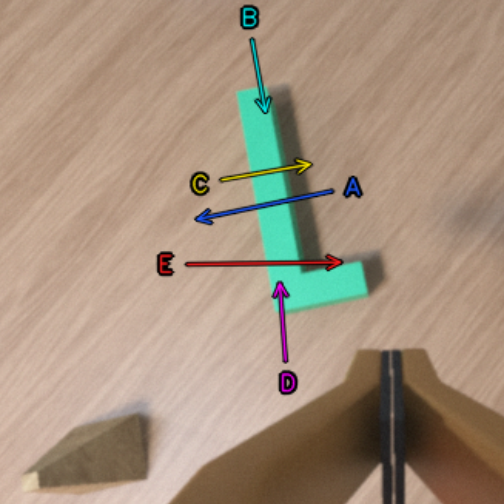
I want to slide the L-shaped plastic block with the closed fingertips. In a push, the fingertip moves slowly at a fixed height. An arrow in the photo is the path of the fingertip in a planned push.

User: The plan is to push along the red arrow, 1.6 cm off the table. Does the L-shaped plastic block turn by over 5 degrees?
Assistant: Yes.
